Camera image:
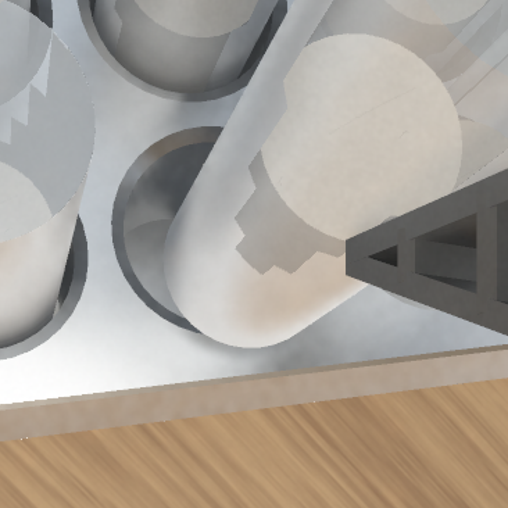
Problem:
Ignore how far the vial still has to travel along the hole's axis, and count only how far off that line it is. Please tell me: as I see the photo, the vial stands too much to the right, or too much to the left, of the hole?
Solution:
Too much to the right
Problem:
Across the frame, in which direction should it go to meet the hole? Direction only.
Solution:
left
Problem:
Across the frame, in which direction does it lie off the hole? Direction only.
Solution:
right
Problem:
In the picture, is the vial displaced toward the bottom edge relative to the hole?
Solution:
Yes
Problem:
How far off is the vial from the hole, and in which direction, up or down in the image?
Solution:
6 mm down
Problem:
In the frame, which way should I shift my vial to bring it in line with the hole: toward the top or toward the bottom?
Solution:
top
